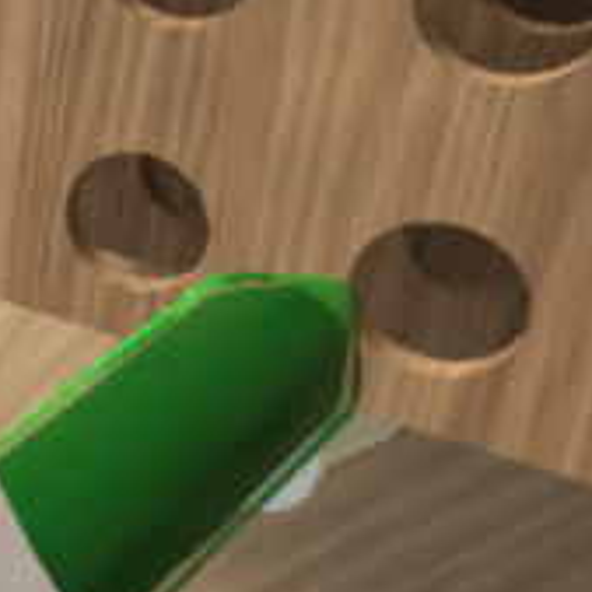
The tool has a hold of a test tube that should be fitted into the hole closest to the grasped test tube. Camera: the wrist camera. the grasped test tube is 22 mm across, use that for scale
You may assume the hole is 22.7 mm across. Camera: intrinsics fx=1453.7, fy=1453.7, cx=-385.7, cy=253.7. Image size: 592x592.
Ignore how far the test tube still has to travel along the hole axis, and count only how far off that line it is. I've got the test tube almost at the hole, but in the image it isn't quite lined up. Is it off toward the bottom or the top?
top

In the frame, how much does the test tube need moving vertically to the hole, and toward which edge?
10 mm, toward the bottom edge

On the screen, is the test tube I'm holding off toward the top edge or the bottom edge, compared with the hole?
top

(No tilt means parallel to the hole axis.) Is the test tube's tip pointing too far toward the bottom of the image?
No

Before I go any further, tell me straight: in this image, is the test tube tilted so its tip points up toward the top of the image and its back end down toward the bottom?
Yes

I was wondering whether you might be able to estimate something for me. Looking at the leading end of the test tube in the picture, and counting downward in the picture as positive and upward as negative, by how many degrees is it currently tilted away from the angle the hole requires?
-4°

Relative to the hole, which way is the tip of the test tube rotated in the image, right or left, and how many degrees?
Right, 6 degrees

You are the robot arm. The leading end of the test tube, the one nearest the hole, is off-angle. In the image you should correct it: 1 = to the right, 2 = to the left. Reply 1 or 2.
2

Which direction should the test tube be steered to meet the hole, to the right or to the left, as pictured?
It should be steered to the right.
